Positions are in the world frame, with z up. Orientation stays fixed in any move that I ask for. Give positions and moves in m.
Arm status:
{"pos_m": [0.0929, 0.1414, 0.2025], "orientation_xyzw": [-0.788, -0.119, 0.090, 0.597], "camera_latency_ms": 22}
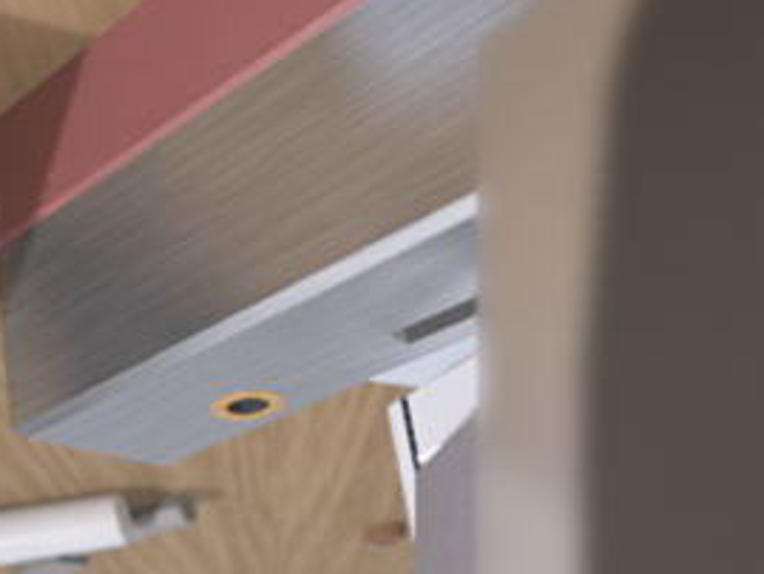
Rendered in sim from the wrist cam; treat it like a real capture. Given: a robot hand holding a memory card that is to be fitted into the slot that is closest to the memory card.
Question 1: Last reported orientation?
[-0.788, -0.119, 0.090, 0.597]

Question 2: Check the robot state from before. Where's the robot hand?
[0.0929, 0.1414, 0.2025]

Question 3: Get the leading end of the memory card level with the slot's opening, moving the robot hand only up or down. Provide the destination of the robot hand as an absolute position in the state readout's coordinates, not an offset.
[0.0929, 0.1414, 0.1970]
